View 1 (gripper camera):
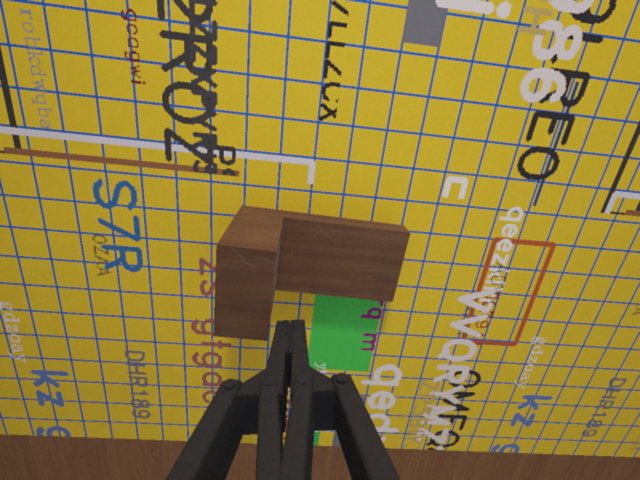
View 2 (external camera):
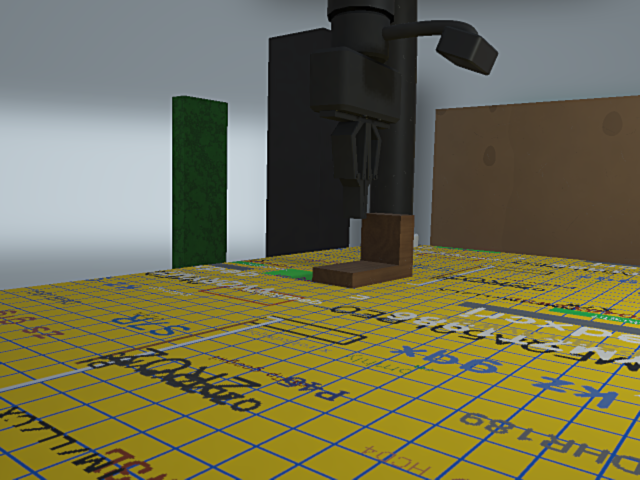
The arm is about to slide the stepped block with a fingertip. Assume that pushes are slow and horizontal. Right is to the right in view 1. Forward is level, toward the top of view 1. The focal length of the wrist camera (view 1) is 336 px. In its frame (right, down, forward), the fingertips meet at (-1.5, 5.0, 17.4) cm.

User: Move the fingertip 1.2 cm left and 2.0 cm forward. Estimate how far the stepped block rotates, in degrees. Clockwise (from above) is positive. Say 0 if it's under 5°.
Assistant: 13
